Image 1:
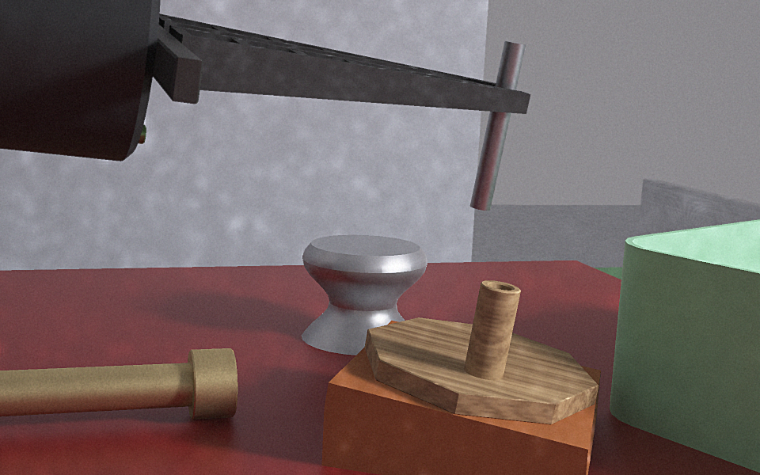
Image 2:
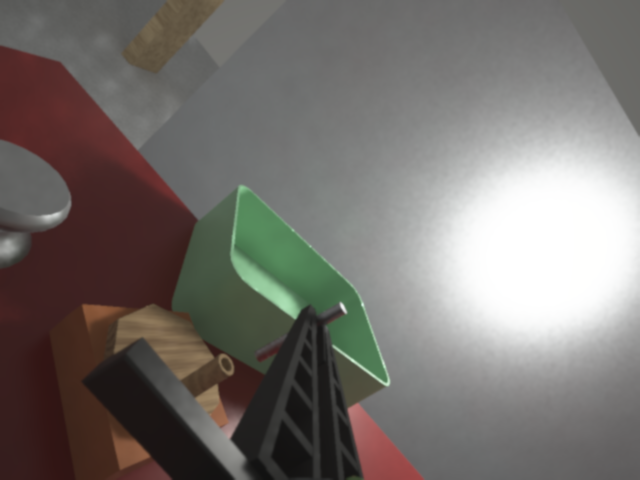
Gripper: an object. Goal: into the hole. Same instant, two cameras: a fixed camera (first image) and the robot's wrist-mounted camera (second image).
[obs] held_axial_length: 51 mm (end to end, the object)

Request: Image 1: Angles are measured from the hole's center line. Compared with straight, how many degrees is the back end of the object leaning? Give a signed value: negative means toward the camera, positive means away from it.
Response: -2.3°

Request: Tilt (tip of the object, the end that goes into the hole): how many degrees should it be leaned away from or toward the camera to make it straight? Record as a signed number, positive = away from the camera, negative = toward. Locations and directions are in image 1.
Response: -2.3°

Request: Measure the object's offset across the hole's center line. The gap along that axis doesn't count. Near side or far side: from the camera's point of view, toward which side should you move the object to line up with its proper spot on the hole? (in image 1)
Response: Far side

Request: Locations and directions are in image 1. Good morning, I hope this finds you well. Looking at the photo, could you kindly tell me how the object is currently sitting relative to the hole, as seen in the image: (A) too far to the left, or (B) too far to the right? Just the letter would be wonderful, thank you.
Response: A

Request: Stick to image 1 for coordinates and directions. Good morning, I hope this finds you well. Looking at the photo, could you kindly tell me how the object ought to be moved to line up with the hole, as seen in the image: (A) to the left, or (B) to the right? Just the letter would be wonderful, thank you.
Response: B
